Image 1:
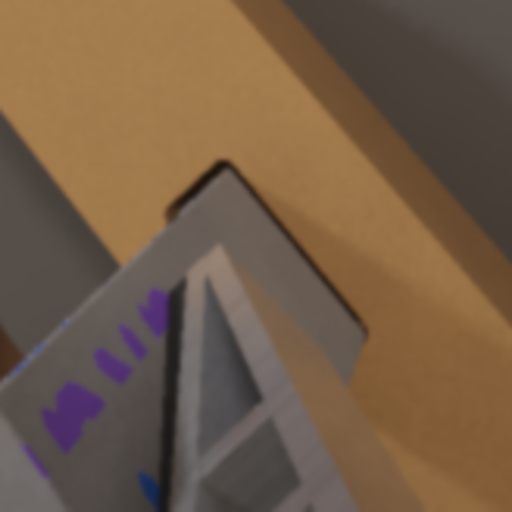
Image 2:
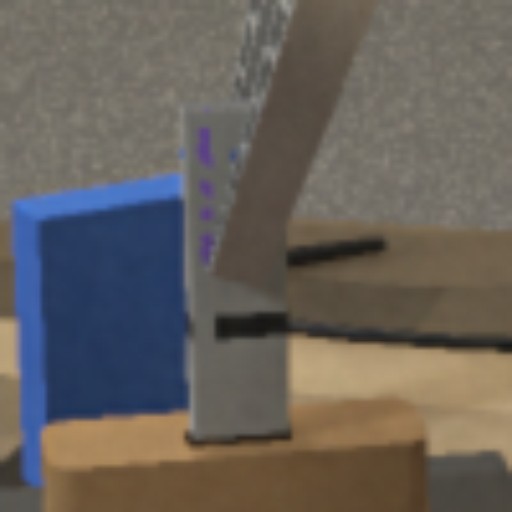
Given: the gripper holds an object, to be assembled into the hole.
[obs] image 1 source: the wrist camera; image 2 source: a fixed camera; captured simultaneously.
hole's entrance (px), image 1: [264, 273]
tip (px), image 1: [268, 276]
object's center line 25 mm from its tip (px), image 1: [219, 352]
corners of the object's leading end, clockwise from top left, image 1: [173, 218], [228, 167], [367, 336], [310, 389]
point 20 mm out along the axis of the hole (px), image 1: [225, 330]
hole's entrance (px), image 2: [238, 435]
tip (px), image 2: [240, 429]
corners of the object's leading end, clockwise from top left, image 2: [189, 426], [285, 419], [291, 432], [193, 440]
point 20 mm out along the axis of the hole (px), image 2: [236, 344]
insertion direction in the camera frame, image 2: [0.00, 0.96, 0.29]
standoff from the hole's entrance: 1 mm
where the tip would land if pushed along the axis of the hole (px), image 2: [240, 434]
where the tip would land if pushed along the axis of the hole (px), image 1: [270, 273]
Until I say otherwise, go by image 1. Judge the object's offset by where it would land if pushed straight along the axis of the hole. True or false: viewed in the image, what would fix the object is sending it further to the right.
False
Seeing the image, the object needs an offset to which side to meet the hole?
The left
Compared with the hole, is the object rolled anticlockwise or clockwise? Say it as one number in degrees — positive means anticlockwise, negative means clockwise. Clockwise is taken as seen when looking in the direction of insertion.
0
